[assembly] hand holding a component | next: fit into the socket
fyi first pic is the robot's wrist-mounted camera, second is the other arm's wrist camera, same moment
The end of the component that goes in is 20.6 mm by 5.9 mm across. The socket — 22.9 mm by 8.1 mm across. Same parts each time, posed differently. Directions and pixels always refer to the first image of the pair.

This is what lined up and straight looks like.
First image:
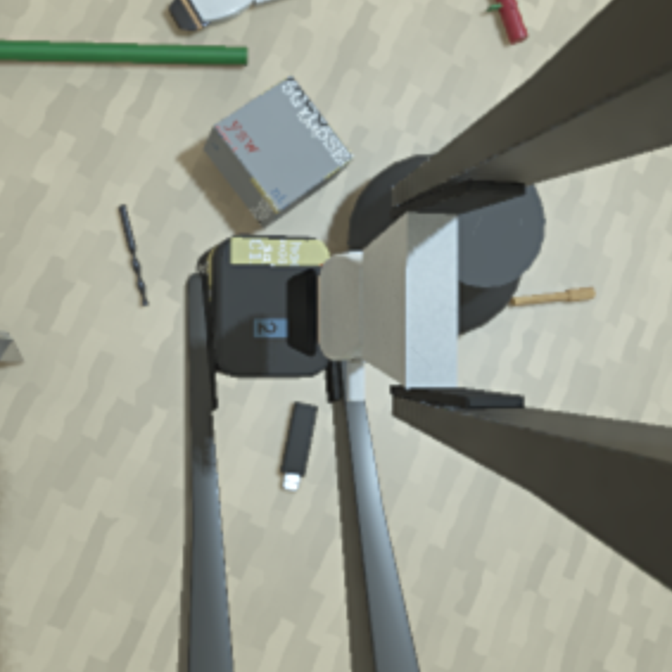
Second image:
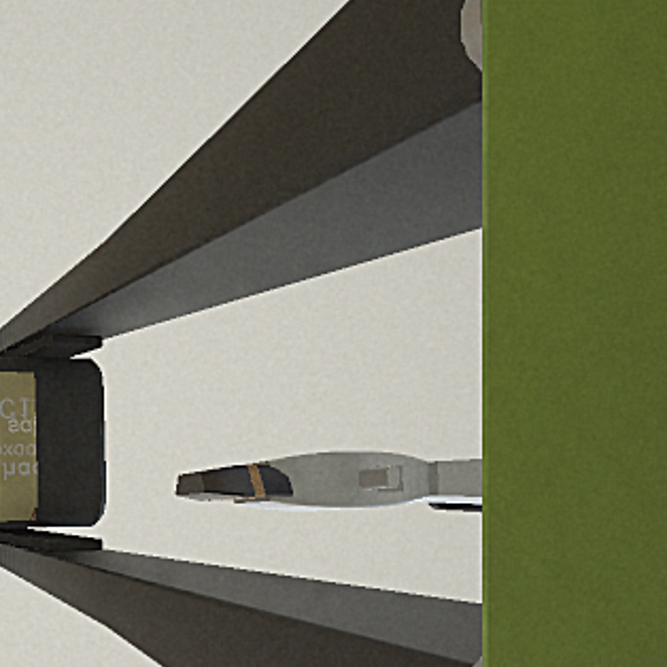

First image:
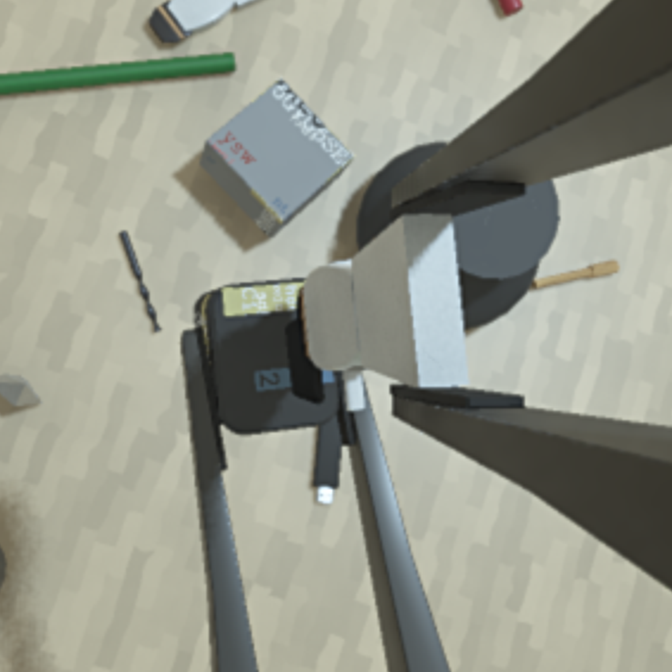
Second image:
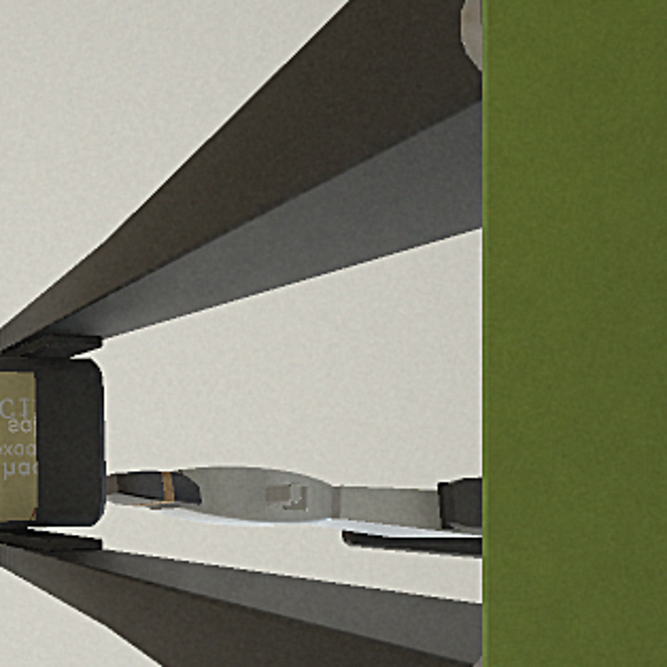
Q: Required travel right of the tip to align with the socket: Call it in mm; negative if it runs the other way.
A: 1
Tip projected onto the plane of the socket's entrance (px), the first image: [299, 323]

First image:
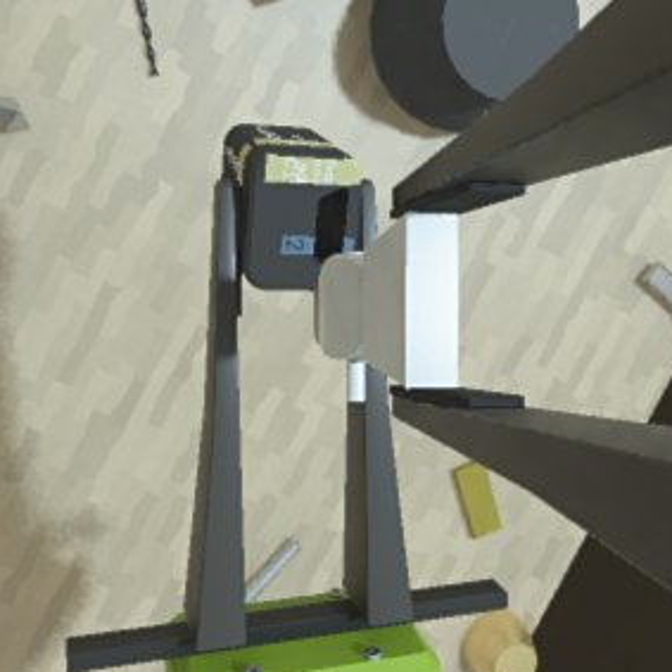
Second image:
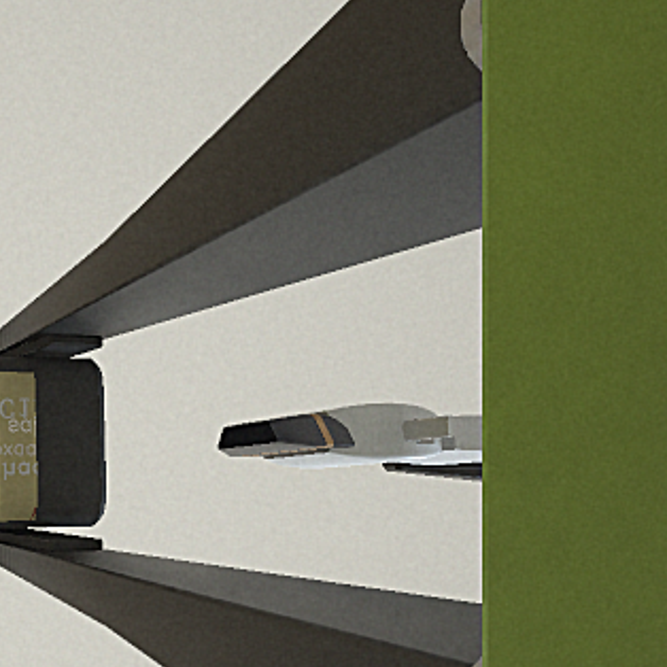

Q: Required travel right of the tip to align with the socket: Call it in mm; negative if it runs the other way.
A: 9
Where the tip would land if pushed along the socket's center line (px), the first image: [296, 276]
